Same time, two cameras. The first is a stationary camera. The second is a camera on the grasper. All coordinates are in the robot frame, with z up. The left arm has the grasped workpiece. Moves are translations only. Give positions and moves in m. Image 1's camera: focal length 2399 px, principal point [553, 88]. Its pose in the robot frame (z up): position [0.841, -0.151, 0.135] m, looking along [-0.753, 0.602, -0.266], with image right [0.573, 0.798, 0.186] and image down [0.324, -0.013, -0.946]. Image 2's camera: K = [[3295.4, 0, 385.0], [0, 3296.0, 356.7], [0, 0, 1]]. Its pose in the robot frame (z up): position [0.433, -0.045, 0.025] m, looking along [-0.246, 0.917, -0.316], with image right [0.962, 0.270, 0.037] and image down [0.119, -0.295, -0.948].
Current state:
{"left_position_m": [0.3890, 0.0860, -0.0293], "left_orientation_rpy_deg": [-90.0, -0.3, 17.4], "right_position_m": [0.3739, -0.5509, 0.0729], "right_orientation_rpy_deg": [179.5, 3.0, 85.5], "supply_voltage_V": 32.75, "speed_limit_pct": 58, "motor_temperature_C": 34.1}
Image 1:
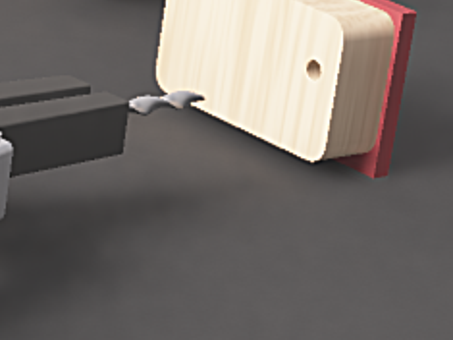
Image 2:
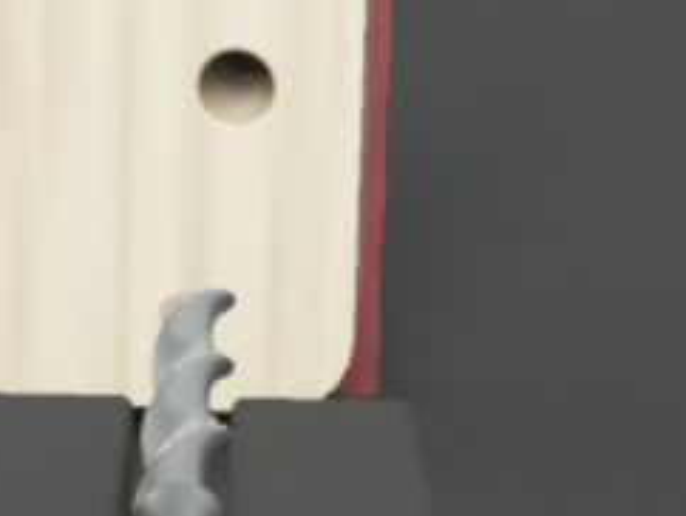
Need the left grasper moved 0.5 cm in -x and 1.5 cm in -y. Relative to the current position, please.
[-0.0050, -0.0150, 0.0000]

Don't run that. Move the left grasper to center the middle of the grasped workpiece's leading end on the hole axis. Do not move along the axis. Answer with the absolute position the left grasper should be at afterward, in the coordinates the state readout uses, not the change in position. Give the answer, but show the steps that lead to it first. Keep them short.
Now at [0.3890, 0.0860, -0.0293]
Move by [-0.0008, -0.0002, 0.0030]
x: 0.3890 - 0.0008 = 0.3882
y: 0.0860 - 0.0002 = 0.0858
z: -0.0293 + 0.0030 = -0.0263
=> [0.3882, 0.0858, -0.0263]
